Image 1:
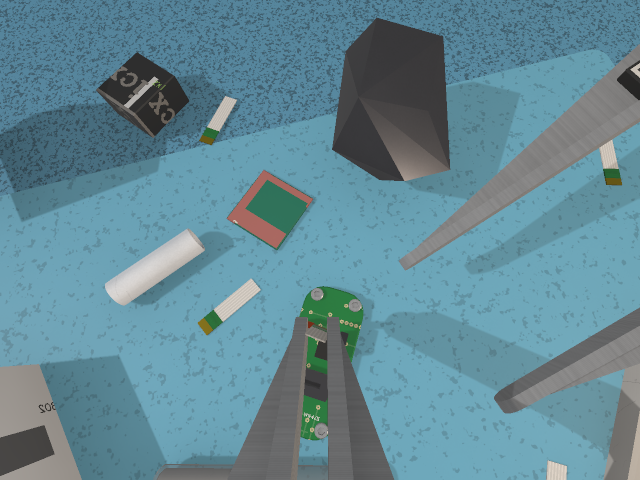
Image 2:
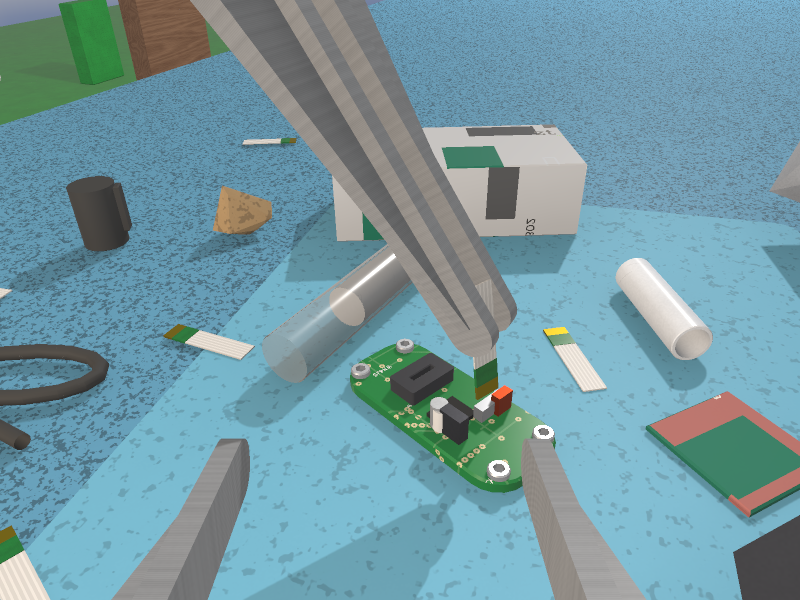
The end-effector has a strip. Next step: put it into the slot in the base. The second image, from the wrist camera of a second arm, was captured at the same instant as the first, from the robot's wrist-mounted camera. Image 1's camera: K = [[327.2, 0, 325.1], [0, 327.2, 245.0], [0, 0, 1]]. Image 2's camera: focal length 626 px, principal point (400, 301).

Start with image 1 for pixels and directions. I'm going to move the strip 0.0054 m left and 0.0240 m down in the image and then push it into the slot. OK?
No. Tilt the strip's rear end 3° right and 8° up in the image, pivoting on its leading end. Turn it 5° counterclockwise, as seen from its rear end. Then make that move, and push it straight in.
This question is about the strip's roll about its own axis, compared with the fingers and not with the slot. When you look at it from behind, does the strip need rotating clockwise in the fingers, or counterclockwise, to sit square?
counterclockwise
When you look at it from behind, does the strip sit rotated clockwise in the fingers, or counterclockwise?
clockwise
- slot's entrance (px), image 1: (310, 383)
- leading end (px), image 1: (322, 327)
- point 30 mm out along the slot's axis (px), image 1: (304, 393)
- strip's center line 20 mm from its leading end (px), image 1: (318, 333)
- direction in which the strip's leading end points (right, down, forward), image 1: [0.07, 0.15, 0.99]
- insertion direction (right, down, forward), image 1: [0.02, 0.29, 0.96]
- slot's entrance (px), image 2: (422, 372)
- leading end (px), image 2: (487, 393)
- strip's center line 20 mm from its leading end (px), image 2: (483, 331)
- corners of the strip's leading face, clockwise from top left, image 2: (475, 398), (496, 386), (498, 388), (477, 400)
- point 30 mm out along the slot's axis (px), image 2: (422, 289)
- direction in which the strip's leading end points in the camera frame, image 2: [0.11, 0.89, 0.44]
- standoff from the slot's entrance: 0.0059 m
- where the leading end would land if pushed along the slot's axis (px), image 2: (485, 409)
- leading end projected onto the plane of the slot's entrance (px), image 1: (322, 328)
